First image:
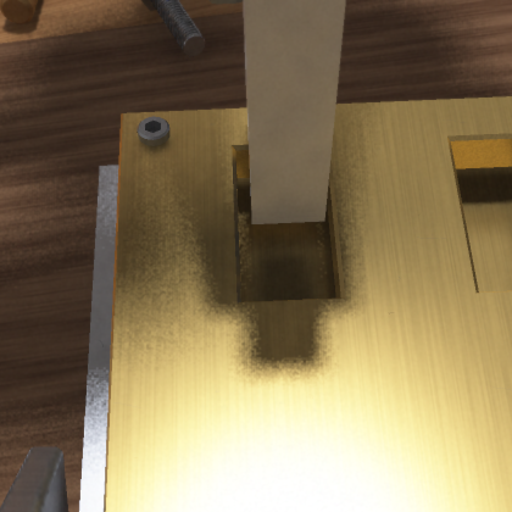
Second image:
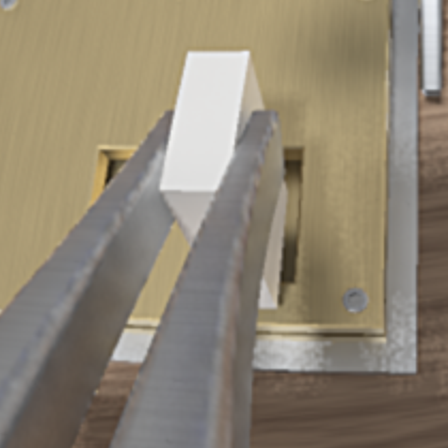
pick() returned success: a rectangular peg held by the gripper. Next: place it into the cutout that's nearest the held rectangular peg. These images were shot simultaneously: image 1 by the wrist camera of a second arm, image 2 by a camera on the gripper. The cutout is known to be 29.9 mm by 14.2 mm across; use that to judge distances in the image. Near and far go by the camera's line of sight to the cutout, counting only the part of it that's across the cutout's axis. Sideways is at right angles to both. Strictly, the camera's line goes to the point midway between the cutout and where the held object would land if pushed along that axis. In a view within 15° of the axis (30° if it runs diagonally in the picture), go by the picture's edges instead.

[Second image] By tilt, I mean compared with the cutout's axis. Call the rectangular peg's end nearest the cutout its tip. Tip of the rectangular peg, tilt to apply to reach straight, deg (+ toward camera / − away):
-8°
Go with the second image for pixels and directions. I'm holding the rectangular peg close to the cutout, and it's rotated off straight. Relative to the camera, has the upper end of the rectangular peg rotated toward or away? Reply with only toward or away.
away
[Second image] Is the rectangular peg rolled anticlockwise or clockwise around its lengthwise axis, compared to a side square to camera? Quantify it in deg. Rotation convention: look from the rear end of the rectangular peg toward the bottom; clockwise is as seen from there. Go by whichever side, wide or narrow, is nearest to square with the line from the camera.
clockwise, 26°
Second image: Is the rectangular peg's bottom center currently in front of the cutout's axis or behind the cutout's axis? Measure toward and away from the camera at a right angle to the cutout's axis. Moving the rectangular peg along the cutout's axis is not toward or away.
in front
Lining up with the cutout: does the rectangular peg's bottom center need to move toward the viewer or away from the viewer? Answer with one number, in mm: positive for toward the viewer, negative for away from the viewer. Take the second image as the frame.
-7.5
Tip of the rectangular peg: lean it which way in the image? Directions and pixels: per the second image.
Right
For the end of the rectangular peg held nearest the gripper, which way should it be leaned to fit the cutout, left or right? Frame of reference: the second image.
left
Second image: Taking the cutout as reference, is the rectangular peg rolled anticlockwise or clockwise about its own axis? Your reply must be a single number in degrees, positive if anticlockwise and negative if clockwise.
0
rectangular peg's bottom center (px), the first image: [284, 147]
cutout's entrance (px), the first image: [285, 217]
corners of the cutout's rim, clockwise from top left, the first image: [235, 147], [326, 143], [341, 295], [241, 299]
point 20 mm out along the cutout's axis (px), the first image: [287, 109]
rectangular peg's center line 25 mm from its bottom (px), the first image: [286, 16]
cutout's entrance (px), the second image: [265, 213]
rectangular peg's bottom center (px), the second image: [256, 248]
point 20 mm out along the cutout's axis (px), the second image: [245, 178]
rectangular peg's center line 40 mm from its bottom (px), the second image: [213, 138]
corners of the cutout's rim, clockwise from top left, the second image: [238, 148], [302, 148], [294, 282], [227, 280]
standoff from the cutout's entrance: 5.0 mm
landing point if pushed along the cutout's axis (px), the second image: [261, 254]
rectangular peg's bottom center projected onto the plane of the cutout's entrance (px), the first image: [283, 172]
